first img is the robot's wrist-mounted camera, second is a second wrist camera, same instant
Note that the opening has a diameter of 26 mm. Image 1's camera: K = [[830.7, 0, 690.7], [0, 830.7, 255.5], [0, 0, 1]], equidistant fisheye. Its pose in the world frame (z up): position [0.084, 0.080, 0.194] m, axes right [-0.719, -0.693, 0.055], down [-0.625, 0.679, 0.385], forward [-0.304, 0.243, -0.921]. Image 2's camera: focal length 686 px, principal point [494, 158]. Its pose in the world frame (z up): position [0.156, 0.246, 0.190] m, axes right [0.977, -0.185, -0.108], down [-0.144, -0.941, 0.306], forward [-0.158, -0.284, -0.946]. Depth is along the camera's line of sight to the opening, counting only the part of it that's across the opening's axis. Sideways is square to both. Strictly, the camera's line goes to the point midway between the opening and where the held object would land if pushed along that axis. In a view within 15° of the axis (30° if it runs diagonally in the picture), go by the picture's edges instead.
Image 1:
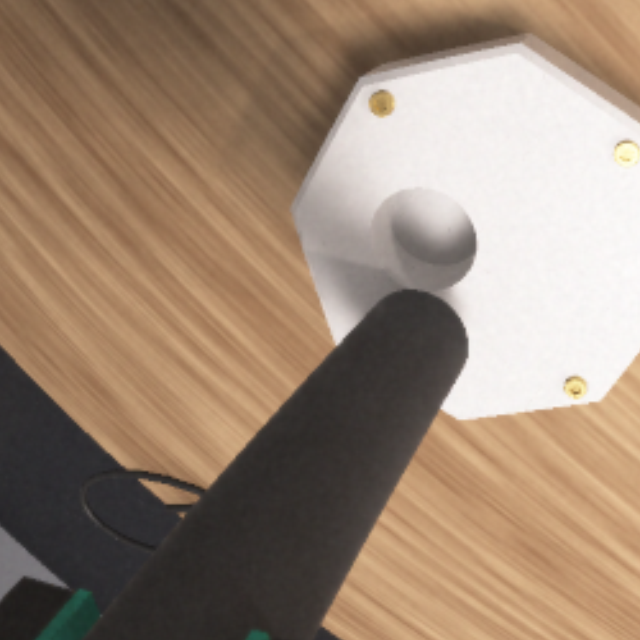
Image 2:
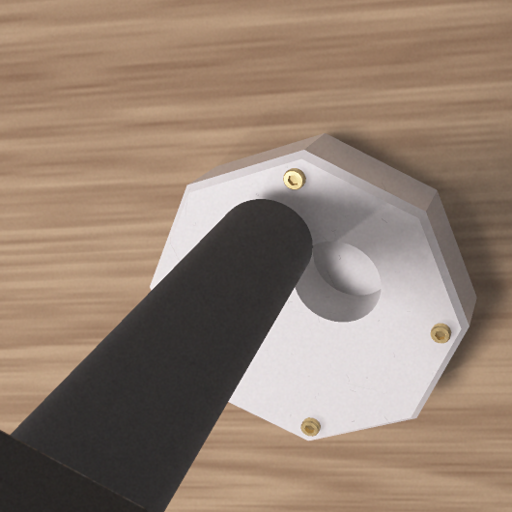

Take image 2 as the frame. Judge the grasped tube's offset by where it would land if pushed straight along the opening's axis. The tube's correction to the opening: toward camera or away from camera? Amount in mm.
Away from camera, 1.0 mm.
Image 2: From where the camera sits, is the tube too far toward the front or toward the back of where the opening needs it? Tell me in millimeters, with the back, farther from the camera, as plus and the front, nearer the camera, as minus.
-1.0 mm
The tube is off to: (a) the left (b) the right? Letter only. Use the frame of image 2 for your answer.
a
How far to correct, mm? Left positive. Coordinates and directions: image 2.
-22.3 mm
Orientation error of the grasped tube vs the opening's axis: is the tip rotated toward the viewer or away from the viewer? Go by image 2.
Away
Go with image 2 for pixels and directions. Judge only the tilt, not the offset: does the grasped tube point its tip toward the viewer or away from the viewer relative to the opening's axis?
Away
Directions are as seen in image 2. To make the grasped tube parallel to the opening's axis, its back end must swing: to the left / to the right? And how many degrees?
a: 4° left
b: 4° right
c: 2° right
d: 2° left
a
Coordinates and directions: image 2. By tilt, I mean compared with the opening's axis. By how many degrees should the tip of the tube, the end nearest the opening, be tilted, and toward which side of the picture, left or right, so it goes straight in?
4° to the right
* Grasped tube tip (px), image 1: [416, 340]
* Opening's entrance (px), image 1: [422, 240]
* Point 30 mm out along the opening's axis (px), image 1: [387, 296]
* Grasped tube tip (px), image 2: [265, 242]
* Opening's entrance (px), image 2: [337, 282]
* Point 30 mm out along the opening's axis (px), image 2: [297, 340]
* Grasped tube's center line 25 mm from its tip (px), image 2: [231, 287]
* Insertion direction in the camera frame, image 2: [0.11, -0.31, 0.95]
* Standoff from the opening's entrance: 7.3 mm
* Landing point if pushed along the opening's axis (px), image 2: [276, 231]
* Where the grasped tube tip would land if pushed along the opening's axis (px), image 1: [423, 326]
